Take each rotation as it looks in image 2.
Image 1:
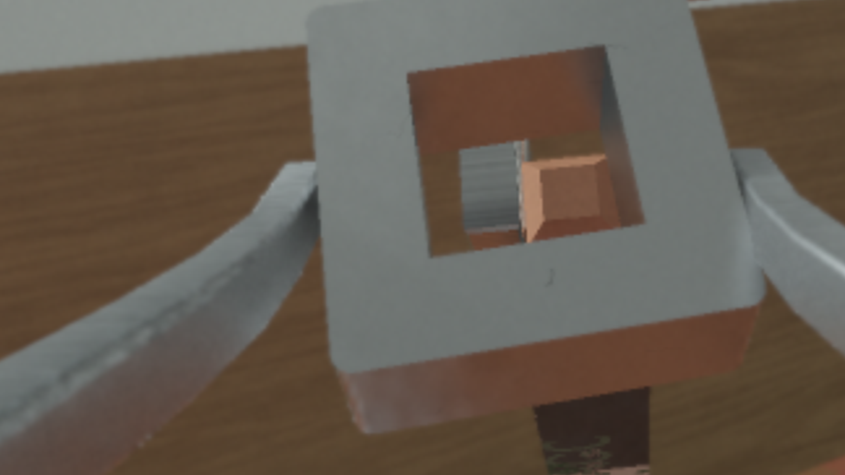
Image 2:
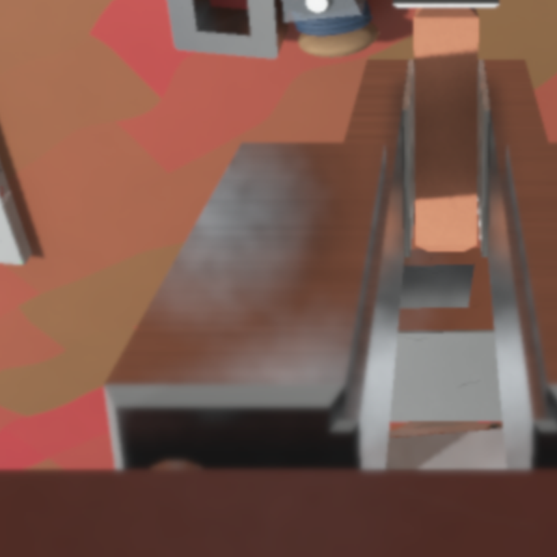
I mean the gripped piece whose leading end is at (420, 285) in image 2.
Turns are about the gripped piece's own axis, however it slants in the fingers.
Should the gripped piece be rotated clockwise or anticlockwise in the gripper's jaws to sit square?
anticlockwise
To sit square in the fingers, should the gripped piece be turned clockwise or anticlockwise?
anticlockwise
